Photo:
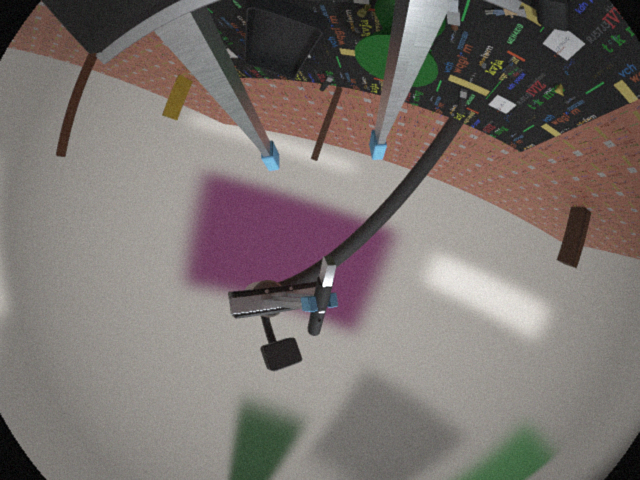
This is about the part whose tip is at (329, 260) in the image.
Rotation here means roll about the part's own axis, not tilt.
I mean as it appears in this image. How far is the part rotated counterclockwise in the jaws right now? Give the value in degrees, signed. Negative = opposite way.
-13.0
